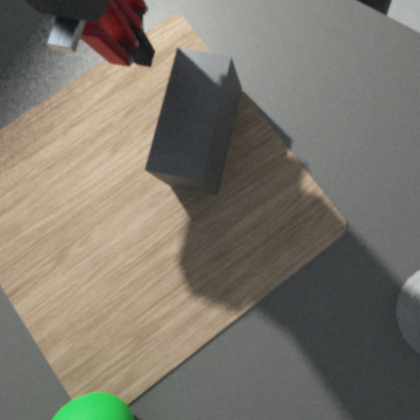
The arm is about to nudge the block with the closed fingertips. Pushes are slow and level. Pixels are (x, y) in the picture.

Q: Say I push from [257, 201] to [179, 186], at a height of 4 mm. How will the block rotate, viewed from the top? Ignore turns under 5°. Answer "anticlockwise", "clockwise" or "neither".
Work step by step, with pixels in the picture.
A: In the picture, it goes mostly left.
The center of mass is at [198, 125]. Projected to the push's height, it's at [206, 135].
The push's line passes below the center of mass.
Pushing left, below the center of mass, turns it clockwise.
Answer: clockwise
